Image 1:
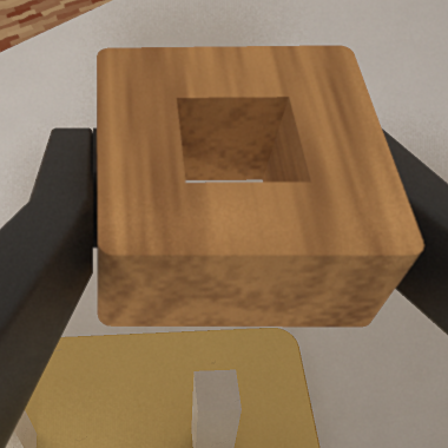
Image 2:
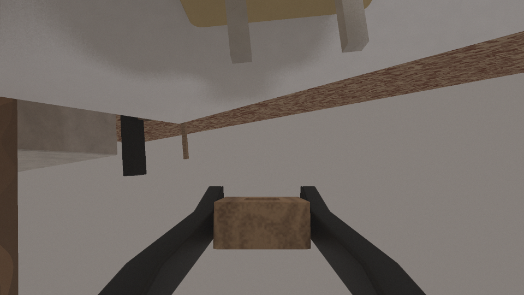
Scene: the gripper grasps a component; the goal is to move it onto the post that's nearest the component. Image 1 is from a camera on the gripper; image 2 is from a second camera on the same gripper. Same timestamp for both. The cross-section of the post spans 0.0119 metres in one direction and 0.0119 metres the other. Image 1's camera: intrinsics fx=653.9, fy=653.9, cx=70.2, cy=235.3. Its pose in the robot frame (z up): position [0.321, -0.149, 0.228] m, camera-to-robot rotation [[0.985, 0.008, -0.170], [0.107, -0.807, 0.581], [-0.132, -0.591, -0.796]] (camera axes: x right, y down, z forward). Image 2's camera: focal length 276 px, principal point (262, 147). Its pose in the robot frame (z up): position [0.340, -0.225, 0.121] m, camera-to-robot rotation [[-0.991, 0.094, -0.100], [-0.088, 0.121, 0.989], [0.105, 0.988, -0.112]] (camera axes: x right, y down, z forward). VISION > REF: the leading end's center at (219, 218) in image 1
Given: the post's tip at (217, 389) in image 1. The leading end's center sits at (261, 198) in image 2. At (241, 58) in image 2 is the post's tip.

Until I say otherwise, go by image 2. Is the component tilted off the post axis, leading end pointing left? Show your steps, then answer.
Leading end at (261, 198)
20 mm back along its center line: (261, 237)
If it were straight, that would be at (265, 236)
The difference has a component of 3.9 px left
At about 1.88 px/mm, that's 3.9 / 1.88 = 2.1 mm
Its rear end leans asin(2.1 / 20) = 6° that way, so its leading end points right
So: no
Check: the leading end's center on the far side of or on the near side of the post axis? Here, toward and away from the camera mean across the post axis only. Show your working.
Image 2: leading end at (261, 198), post at (241, 58)
Image 1: leading end at (219, 218), post at (217, 389)
Let g be the gap along the axis, d the offset away from image 2's camera, and s the offset to the right in image 2
s ≈ 3.3 mm
In image 2 it looks 72.7 mm out along the axis: 0.91 g + 0.42 d = 72.7
In image 1 it looks 30.5 mm out along the axis: 0.4 g + 0.9 d - 0.18 s = 30.5
Solving: g = 80.4 mm, d = -1.2 mm
So: near side
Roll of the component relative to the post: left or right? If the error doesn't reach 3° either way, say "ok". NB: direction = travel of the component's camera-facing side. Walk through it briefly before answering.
Across its leading end, its midline runs from (220, 198) to (303, 198)
Matched to the post, that would run from (220, 198) to (303, 198)
So it's rolled about 0°
So: ok
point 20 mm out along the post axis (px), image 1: (220, 358)
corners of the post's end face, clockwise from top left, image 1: (193, 371), (235, 369), (241, 409), (197, 410)
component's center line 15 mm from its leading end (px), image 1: (233, 163)
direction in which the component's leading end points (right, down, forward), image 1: [0.03, 0.59, 0.81]
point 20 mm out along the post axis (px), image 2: (245, 92)
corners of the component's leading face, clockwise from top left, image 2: (213, 202), (225, 196), (298, 196), (310, 202)
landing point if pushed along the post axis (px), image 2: (247, 57)
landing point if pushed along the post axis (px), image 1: (205, 393)
